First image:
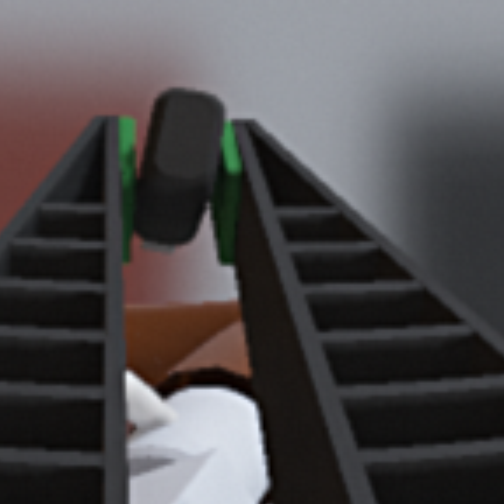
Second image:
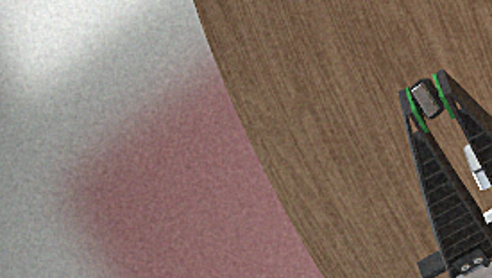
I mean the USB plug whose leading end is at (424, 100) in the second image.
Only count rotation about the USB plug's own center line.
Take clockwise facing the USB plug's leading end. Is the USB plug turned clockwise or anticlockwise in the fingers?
Anticlockwise
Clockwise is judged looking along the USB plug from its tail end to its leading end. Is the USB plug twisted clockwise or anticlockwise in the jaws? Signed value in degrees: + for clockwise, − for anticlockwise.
10
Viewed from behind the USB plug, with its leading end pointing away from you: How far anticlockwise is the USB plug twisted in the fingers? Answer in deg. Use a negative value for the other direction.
-10
